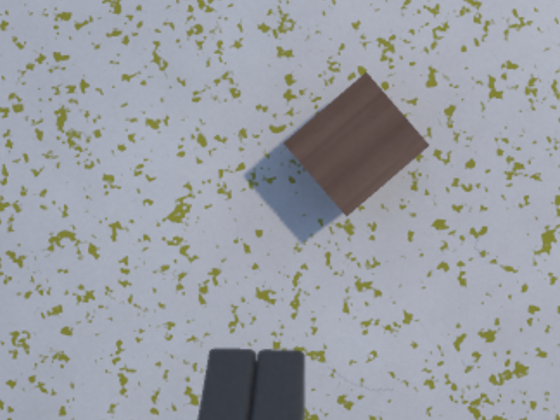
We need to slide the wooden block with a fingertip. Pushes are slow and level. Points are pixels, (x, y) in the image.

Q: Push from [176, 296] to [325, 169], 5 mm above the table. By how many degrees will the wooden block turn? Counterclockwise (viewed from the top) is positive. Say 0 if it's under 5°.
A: 0
